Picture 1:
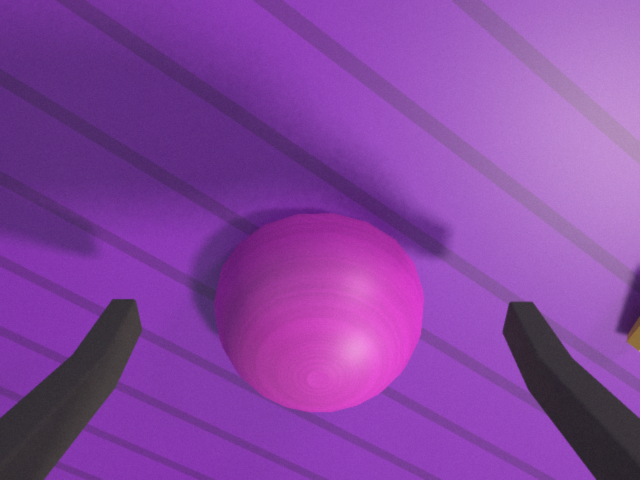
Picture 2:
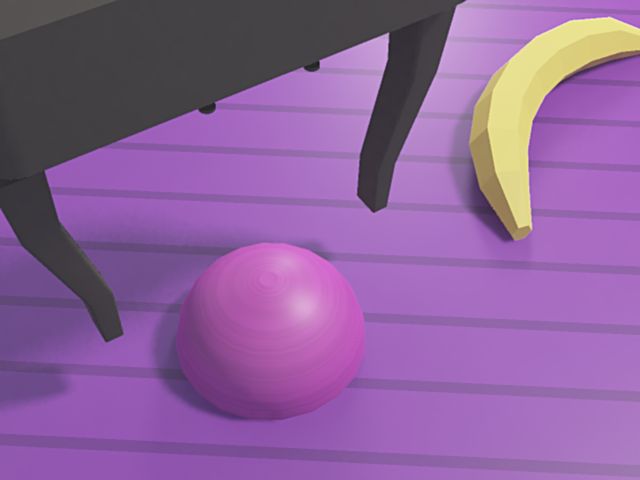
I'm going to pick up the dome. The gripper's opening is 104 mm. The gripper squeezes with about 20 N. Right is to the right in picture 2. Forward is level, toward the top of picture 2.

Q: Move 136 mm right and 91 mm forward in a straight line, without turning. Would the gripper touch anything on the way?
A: Yes.
